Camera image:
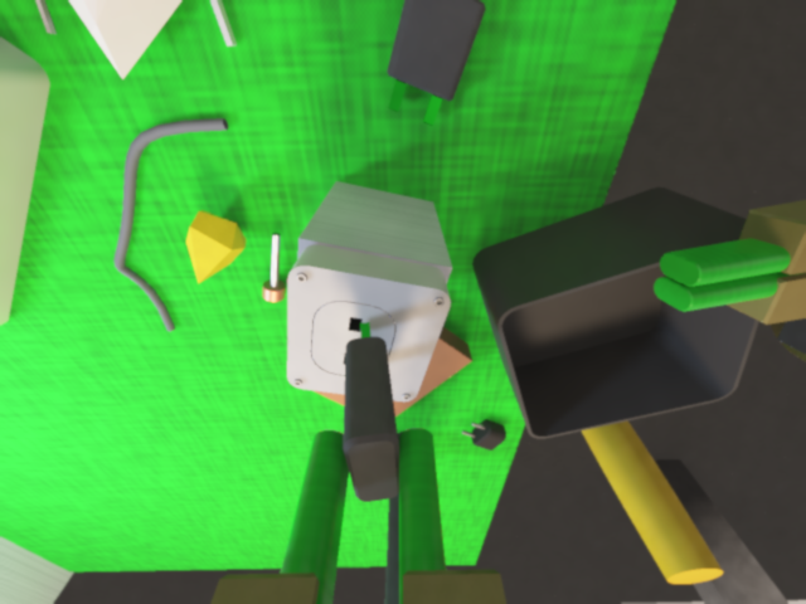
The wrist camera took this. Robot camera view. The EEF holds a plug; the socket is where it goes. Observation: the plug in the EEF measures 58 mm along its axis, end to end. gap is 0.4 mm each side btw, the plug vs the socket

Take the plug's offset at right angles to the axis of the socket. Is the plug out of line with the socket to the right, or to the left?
right

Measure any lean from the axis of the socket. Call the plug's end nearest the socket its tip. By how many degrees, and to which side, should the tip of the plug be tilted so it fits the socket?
7° to the right

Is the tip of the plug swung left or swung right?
It's swung left.

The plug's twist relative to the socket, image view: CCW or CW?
CCW
